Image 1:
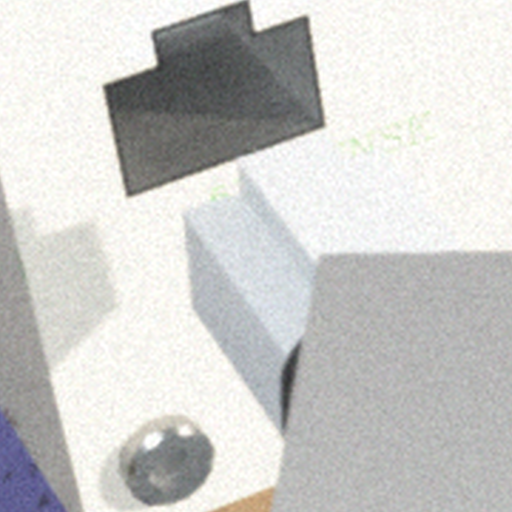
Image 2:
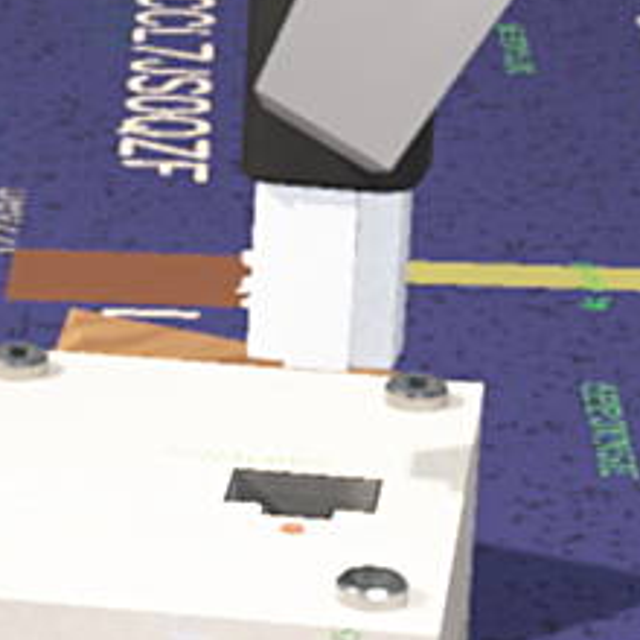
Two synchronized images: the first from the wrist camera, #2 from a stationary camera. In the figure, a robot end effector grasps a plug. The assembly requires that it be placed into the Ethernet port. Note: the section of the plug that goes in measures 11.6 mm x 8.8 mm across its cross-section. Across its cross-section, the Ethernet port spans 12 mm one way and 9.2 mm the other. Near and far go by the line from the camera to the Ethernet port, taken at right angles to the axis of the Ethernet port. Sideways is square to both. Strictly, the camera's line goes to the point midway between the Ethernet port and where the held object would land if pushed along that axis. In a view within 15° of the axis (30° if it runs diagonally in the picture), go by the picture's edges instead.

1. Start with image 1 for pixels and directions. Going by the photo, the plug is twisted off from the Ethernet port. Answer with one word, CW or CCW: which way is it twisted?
CW
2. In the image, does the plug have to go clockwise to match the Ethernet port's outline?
No.
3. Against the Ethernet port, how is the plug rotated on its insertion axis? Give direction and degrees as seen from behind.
Clockwise 3°
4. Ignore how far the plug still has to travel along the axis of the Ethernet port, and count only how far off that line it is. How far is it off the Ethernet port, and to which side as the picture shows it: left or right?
1.6 mm to the left
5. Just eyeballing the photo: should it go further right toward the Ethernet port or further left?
It should go further right.
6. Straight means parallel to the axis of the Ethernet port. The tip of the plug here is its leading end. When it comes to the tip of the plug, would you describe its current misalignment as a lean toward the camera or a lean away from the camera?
Toward
